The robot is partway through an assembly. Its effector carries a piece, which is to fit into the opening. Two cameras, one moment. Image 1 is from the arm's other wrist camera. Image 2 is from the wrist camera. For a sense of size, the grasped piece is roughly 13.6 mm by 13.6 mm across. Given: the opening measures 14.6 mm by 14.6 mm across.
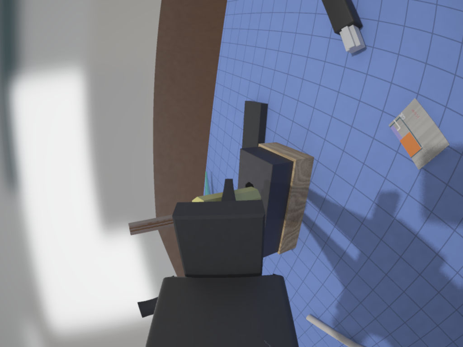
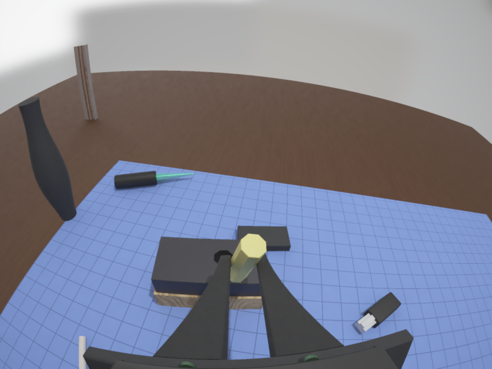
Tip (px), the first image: (252, 197)
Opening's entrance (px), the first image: (249, 191)
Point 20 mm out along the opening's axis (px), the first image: (228, 196)
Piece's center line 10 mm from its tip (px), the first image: (243, 199)
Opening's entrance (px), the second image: (223, 257)
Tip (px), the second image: (236, 273)
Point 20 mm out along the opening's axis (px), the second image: (223, 241)
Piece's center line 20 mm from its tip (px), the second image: (242, 263)
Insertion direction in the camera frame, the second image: [-0.07, 0.80, 0.60]
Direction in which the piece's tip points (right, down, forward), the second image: [-0.22, 0.61, 0.76]
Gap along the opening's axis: 13.9 mm
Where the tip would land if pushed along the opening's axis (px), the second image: (235, 283)
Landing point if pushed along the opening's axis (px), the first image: (268, 193)
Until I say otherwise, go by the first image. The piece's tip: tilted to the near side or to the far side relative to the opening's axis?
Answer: Far side
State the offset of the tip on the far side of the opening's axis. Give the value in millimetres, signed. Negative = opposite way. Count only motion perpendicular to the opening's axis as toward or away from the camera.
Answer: -24.7
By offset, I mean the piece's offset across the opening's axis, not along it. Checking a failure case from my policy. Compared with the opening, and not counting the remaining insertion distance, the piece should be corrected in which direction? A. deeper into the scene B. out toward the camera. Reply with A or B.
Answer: A
